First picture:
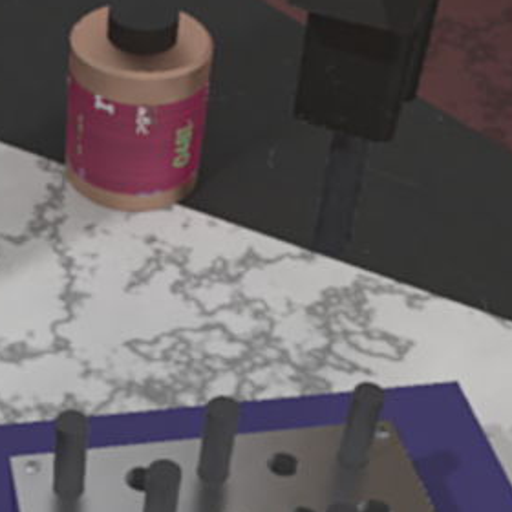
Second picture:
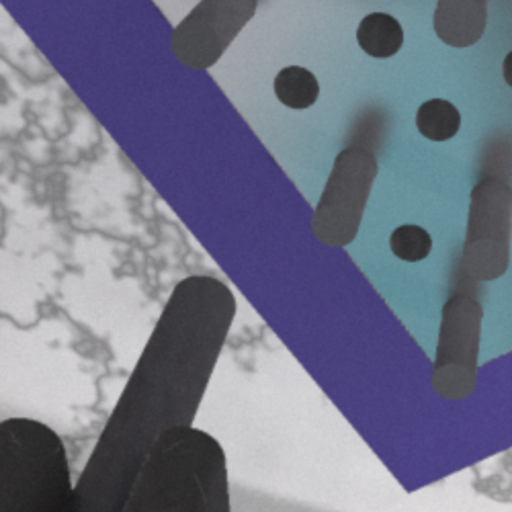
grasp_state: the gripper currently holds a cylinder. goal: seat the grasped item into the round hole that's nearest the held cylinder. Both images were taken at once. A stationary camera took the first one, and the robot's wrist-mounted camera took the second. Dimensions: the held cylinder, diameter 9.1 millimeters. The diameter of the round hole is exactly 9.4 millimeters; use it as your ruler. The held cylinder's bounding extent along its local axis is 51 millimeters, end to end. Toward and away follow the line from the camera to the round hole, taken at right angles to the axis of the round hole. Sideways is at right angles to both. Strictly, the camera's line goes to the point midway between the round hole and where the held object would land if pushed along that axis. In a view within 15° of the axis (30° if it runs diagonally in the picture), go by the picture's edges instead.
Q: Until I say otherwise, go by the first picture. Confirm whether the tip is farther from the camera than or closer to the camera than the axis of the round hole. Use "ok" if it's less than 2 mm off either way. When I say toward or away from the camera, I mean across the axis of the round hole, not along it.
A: Closer

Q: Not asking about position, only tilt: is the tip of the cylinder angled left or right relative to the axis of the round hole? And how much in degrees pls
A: 0°

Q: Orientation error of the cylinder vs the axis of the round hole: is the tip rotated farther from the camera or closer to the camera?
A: Farther

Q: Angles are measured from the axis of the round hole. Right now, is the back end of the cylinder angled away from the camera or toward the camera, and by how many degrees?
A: Toward the camera, 2 degrees

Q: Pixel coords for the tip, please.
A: (329, 243)

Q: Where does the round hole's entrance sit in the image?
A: (283, 464)

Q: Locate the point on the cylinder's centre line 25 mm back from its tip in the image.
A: (347, 159)

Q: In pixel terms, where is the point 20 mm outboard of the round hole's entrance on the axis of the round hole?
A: (293, 416)

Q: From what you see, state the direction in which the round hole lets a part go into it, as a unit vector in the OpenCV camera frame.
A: [-0.05, 0.70, 0.71]

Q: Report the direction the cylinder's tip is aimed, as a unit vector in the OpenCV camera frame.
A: [-0.03, 0.68, 0.73]

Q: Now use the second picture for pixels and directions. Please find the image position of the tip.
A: (203, 303)

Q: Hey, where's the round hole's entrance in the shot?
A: (296, 87)

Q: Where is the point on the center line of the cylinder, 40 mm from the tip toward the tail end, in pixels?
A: (115, 501)

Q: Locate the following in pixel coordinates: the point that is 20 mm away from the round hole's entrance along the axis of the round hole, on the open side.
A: (275, 125)

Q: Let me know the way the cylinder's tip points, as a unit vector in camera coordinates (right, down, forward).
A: [0.04, -0.50, 0.87]

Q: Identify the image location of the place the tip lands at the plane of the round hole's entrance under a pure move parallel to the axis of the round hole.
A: (315, 87)

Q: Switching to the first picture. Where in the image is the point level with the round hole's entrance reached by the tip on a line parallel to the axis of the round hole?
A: (279, 473)

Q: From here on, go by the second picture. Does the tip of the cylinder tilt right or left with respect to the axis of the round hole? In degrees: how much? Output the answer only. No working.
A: Left, 2°
